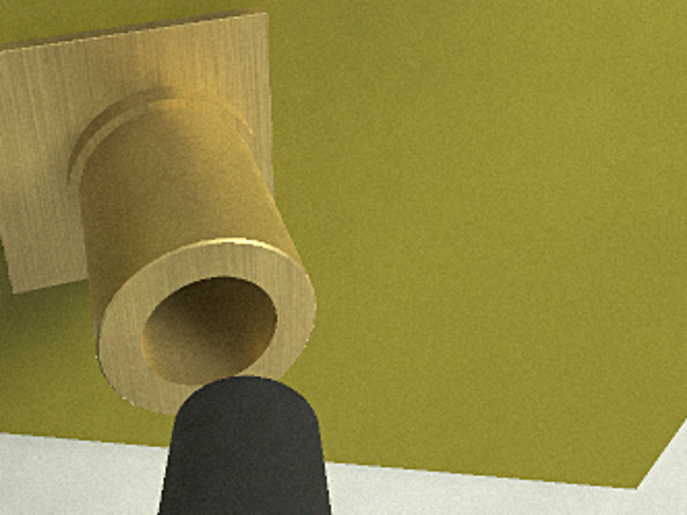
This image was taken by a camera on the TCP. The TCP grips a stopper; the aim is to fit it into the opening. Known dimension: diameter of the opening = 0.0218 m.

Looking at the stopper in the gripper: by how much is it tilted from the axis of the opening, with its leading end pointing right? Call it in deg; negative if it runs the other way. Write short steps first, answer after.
Leading end at (246, 434)
10 mm back along its center line: (245, 503)
If it were straight, that would be at (266, 505)
The difference has a component of 20.4 px left
At about 8.53 px/mm, that's 20.4 / 8.53 = 2.4 mm
Its rear end leans asin(2.4 / 10) = 14° that way, so its leading end points right
Answer: 14

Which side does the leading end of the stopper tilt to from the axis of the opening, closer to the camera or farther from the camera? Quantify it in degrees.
Farther, 7 degrees

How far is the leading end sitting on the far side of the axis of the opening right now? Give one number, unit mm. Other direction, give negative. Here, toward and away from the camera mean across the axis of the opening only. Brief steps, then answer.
Leading end at (246, 434), opening at (210, 332)
Gap along the axis ≈ 22.4 mm
Pushed straight in, it lands at (210, 311)
Its miss has a component of 19.7 px closer to the camera
Scale that way ≈ 4.79 px/mm
Offset = 19.7 / 4.79 = 4.1 mm
Answer: -4.1
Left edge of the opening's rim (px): (143, 356)
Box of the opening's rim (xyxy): [141, 276, 276, 385]
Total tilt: 16 degrees
